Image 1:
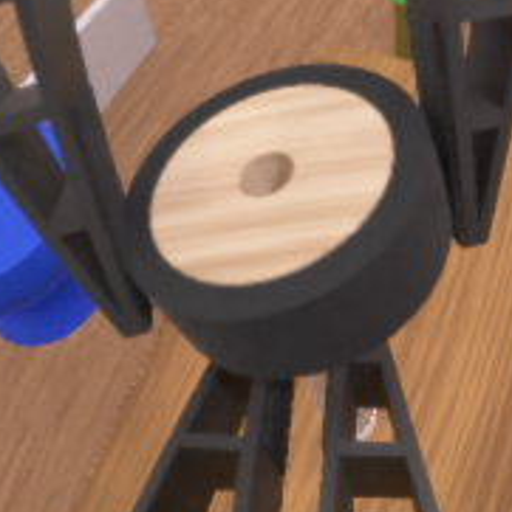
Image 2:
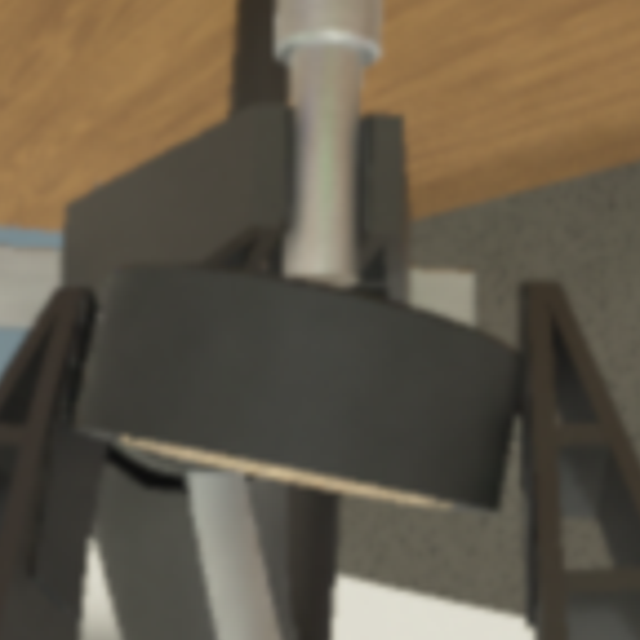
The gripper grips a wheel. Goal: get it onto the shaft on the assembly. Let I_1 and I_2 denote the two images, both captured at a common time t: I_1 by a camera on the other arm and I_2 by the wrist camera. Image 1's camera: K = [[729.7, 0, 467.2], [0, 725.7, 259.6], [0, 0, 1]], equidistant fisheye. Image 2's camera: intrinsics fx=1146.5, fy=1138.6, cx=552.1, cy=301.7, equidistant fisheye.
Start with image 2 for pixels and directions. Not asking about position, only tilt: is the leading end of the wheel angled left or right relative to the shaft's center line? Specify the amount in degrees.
11 degrees right
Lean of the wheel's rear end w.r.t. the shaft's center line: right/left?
Left
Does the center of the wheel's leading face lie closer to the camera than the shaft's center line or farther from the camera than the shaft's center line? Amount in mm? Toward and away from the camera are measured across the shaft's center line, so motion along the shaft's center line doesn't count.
1.4 mm farther
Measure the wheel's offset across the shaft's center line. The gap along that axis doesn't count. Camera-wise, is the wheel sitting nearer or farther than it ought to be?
farther
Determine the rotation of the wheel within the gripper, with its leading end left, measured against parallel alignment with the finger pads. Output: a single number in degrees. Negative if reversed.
-11
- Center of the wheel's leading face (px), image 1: [305, 246]
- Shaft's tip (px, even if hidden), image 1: [310, 255]
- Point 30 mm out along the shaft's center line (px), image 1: [283, 121]
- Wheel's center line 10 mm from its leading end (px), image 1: [283, 207]
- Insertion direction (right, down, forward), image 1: [-0.04, 0.60, 0.80]
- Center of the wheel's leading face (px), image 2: [316, 322]
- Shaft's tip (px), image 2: [320, 280]
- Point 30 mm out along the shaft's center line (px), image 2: [319, 551]
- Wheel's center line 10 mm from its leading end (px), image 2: [298, 409]
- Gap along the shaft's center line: 4.5 mm
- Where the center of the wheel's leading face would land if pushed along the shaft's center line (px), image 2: [317, 282]
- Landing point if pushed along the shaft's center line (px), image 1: [308, 263]
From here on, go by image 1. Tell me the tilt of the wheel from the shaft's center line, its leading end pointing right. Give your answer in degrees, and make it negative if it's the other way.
11
